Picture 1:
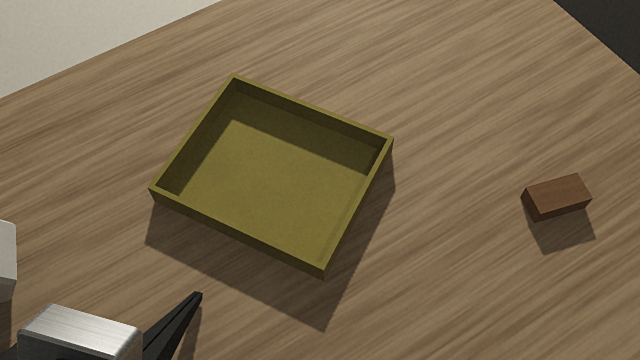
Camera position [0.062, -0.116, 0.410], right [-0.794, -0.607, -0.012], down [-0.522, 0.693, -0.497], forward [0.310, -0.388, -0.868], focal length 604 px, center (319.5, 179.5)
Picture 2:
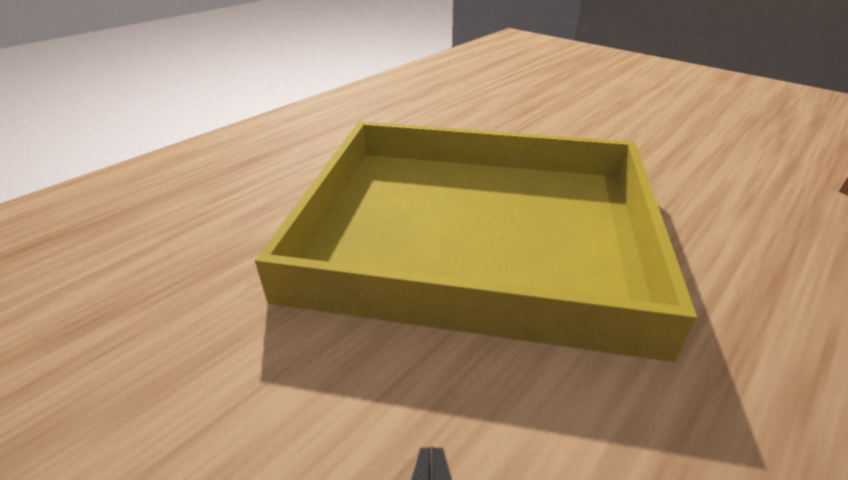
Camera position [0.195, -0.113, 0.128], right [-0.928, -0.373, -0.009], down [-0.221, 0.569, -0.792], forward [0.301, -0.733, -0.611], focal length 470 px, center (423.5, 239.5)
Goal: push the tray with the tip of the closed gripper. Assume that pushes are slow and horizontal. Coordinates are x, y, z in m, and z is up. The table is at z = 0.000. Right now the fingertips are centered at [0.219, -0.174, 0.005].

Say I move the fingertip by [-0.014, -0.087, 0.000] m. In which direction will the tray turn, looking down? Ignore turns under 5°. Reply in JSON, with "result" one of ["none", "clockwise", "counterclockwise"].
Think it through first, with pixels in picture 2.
The push goes from [431, 455] to [543, 269].
In picture 2, it goes mostly up.
The center of mass is at [476, 220].
The push's line passes right of the center of mass.
Pushing up, right of the center of mass, turns it counterclockwise.
Answer: {"result": "counterclockwise"}
